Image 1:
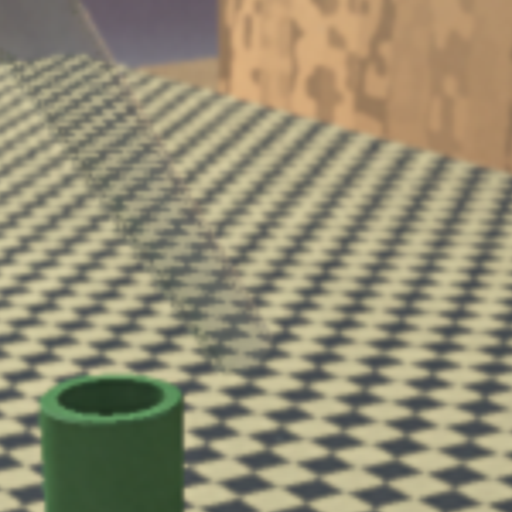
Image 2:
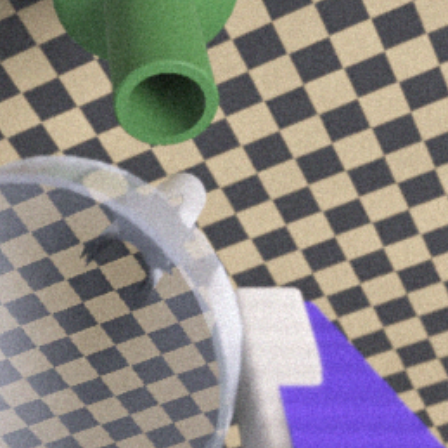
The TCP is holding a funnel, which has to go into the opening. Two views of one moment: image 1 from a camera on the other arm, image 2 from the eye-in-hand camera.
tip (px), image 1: (242, 350)
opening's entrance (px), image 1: (111, 396)
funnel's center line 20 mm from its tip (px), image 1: (163, 225)
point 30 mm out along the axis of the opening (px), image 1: (101, 133)
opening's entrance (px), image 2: (166, 105)
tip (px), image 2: (182, 195)
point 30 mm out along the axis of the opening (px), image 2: (189, 235)
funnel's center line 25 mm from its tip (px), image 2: (152, 230)
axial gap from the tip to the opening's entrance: 4 mm
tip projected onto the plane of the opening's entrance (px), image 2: (179, 179)
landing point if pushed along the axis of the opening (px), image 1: (242, 383)
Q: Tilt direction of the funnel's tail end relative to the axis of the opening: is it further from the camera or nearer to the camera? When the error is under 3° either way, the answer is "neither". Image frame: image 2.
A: nearer
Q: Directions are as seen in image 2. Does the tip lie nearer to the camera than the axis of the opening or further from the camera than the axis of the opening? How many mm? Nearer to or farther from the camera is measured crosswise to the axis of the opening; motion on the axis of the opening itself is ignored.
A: 16 mm further
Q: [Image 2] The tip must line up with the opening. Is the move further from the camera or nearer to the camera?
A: nearer
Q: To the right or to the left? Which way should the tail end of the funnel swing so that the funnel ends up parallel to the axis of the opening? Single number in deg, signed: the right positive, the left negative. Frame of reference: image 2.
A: 12
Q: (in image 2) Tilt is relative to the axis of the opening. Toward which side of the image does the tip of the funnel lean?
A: Right
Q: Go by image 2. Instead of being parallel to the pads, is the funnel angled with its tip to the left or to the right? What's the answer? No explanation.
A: right
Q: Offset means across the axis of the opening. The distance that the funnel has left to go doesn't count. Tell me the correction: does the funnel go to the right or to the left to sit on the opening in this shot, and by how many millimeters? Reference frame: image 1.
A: To the left, 16 millimeters
